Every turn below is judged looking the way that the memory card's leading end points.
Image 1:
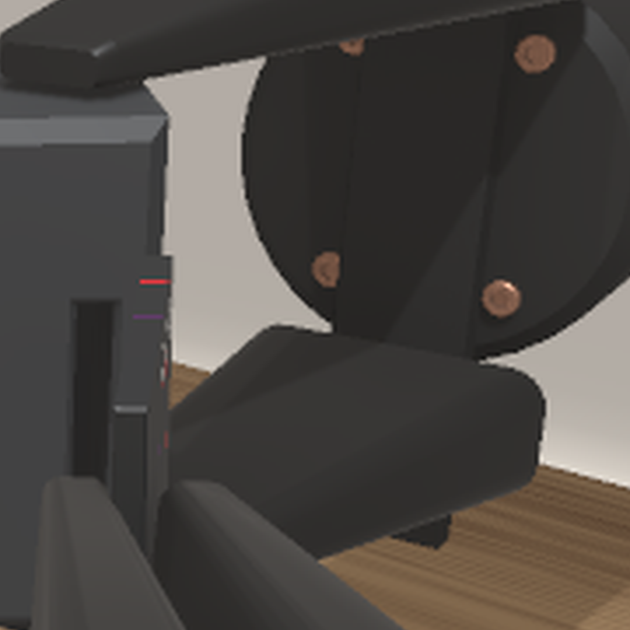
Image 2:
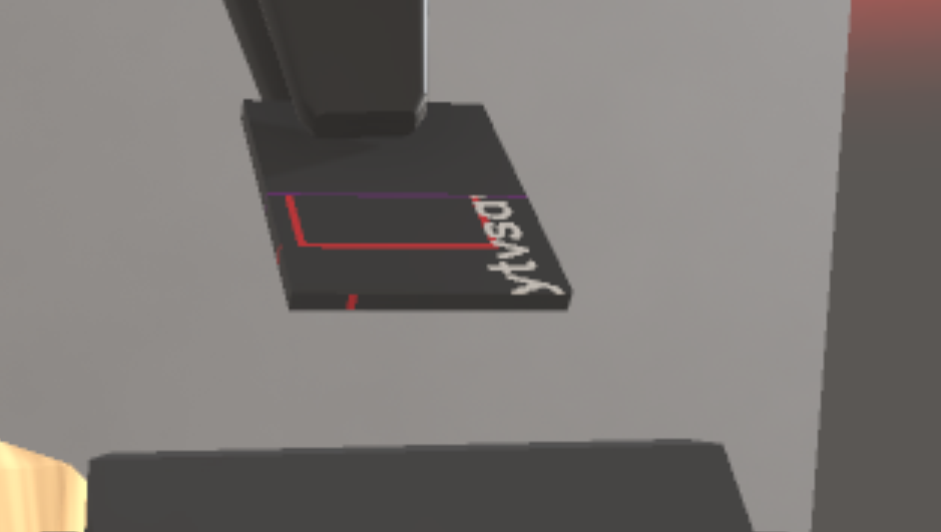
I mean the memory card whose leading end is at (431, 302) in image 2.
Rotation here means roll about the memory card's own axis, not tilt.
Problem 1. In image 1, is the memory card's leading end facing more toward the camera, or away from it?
away
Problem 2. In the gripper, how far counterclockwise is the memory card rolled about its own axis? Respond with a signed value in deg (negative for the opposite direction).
5
